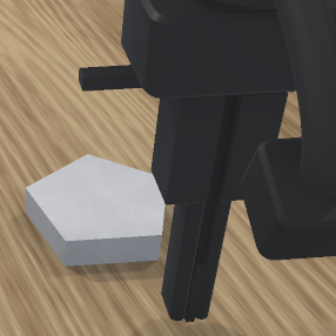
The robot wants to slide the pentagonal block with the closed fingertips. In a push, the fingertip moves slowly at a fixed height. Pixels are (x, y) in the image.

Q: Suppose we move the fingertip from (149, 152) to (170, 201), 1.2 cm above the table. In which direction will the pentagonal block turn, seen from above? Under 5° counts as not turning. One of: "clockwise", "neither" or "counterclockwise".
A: clockwise

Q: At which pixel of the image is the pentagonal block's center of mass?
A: (100, 209)

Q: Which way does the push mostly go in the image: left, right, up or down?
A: down
